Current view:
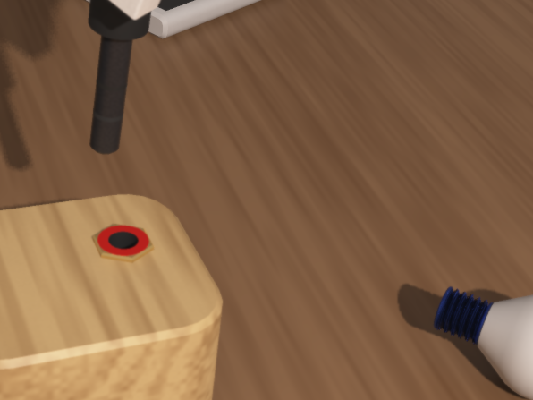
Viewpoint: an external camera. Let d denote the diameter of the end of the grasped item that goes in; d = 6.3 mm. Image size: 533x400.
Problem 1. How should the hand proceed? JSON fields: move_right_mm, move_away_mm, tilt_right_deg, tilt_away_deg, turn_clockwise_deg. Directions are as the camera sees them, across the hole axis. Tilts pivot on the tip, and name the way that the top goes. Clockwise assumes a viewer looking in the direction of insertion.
{"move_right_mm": 4.9, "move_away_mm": -1.3, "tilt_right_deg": -4, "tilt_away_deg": 3, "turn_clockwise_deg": 0}
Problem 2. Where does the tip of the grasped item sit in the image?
(104, 148)
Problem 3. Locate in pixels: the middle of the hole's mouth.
(123, 240)
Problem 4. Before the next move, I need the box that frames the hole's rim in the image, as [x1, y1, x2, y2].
[108, 231, 138, 249]
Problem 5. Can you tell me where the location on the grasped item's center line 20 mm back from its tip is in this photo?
(113, 68)
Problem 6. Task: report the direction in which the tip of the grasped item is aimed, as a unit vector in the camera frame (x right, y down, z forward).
[-0.18, 0.76, 0.62]
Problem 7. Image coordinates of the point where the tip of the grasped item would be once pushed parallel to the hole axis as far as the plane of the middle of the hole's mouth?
(101, 236)
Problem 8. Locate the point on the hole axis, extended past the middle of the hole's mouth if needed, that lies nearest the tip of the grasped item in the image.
(126, 152)
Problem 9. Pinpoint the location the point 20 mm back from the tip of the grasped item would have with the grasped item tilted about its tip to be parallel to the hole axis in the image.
(106, 65)
